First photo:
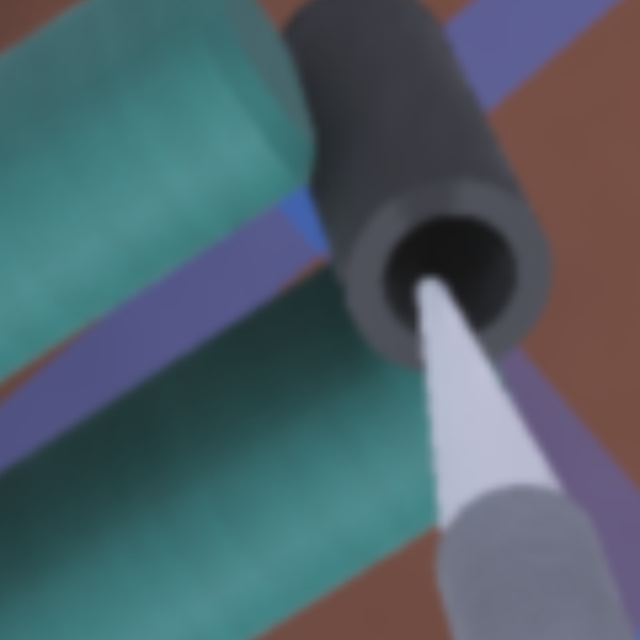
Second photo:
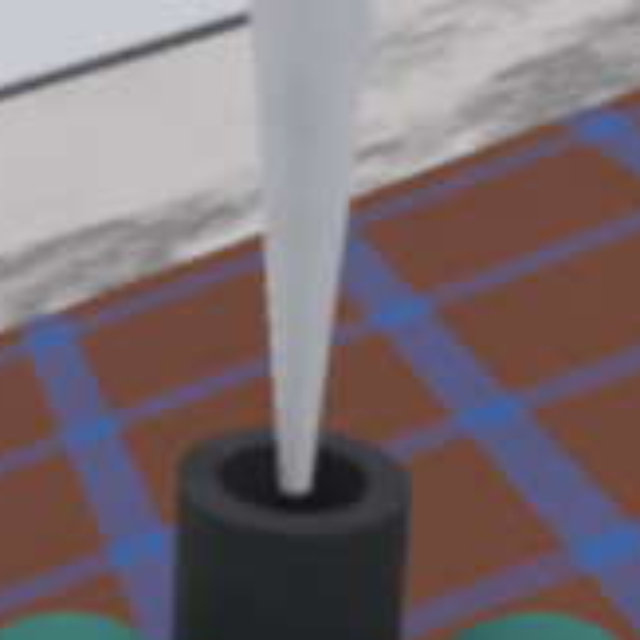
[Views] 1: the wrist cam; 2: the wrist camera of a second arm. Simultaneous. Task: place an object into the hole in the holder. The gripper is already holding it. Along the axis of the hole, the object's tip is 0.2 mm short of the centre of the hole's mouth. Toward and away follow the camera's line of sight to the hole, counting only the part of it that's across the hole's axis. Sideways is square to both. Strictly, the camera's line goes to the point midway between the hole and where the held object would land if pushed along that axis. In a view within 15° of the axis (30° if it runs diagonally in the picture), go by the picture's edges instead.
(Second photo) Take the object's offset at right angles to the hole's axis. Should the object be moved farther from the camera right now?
Yes

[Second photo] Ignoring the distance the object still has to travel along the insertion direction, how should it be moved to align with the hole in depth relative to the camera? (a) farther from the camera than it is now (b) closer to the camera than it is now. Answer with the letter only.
a

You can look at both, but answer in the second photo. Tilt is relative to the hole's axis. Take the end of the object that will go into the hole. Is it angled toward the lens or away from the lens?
Away from the lens

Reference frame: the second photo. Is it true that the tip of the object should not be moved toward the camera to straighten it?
No

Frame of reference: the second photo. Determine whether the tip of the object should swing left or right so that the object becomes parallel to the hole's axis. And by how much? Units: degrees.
1° left

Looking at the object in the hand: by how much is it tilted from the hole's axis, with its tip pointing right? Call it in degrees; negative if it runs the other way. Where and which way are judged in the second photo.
1
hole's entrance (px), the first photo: [450, 277]
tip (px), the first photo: [430, 290]
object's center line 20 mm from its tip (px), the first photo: [480, 445]
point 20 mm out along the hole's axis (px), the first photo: [515, 431]
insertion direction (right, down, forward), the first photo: [-0.12, -0.36, 0.93]
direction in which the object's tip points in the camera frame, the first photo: [-0.09, -0.36, 0.93]
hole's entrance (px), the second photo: [293, 477]
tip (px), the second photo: [294, 486]
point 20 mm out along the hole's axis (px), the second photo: [312, 107]
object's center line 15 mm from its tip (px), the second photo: [304, 213]
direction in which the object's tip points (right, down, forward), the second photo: [0.02, 0.93, 0.37]
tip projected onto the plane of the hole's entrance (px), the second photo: [294, 489]
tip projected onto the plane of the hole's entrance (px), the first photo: [430, 289]

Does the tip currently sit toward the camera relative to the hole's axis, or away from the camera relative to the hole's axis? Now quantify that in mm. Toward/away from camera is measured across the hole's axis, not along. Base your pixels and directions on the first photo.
0.2 mm away
